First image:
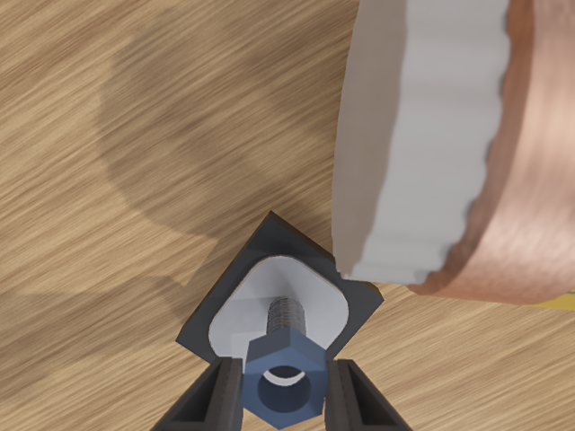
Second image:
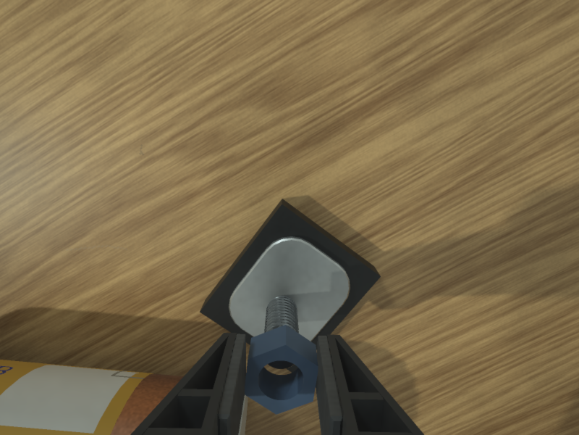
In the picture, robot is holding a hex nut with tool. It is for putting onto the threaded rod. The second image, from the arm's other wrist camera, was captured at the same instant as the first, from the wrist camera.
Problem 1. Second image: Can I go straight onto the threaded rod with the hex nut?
Yes. It's lined up and straight, so guide it straight on.
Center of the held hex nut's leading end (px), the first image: (284, 363)
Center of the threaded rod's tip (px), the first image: (285, 359)
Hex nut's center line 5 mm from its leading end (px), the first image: (284, 378)
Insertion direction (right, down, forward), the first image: [0.00, -0.23, 0.97]
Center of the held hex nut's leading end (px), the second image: (281, 356)
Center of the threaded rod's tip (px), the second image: (280, 353)
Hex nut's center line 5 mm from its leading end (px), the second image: (281, 370)
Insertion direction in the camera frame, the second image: [0.00, -0.23, 0.97]
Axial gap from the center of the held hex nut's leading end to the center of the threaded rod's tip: 1.4 mm
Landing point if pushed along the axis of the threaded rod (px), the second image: (281, 353)
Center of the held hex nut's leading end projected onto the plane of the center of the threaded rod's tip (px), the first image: (284, 360)

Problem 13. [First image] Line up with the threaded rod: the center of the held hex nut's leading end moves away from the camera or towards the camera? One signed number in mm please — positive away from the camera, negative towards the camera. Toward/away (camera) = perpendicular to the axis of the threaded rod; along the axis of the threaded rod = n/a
-0.1
